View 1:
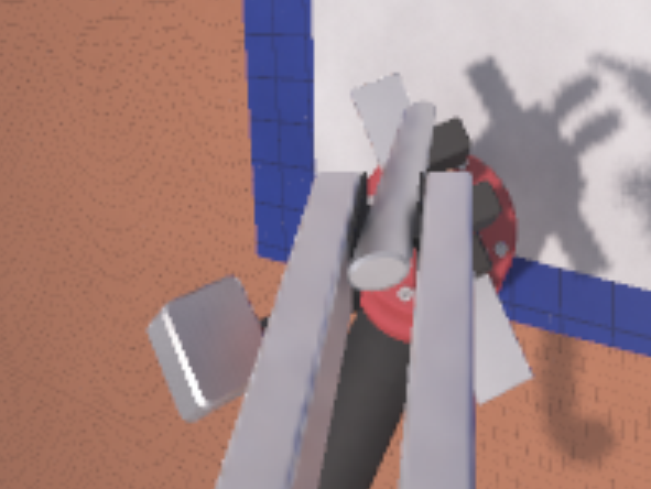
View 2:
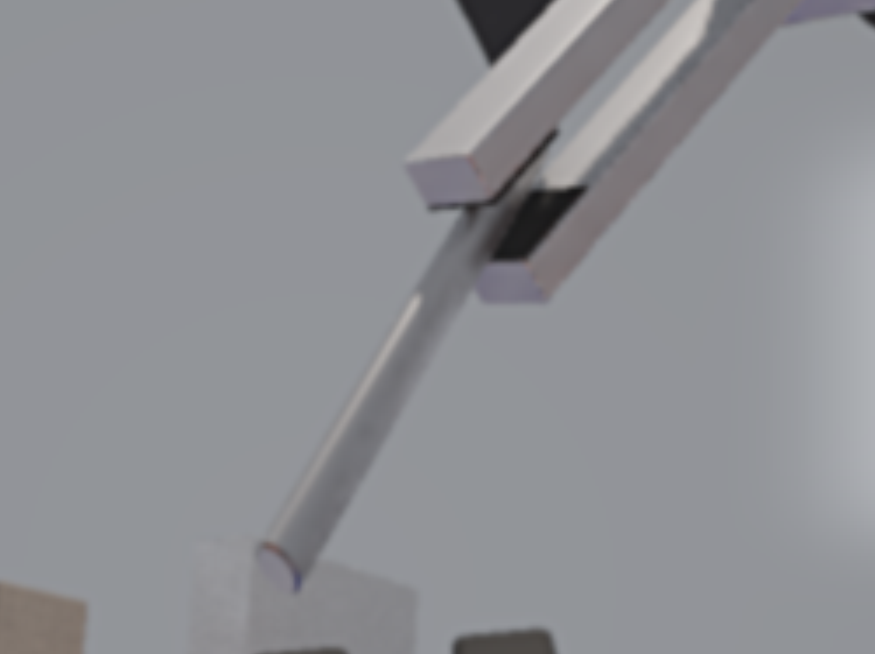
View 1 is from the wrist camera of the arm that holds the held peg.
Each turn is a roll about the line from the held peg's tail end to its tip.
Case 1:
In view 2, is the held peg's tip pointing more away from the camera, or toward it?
toward
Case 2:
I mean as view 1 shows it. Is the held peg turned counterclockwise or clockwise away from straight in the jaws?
counterclockwise
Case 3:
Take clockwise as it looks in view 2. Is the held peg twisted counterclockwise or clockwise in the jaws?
clockwise
